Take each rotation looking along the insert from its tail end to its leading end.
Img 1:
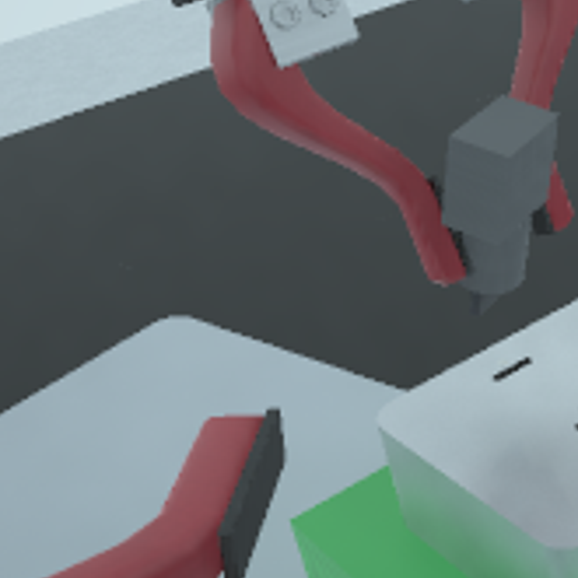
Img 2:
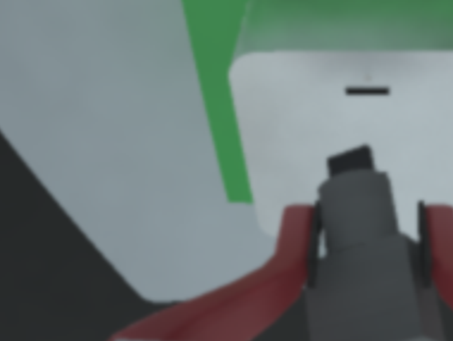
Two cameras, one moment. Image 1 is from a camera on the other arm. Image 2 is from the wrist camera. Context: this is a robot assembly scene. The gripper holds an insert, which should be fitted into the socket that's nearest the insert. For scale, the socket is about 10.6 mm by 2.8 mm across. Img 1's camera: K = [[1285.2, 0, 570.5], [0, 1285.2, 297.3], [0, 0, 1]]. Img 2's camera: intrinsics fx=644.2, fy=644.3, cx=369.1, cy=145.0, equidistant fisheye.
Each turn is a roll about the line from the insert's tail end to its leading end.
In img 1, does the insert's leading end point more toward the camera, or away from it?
Away
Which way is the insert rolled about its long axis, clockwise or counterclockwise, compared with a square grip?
Counterclockwise
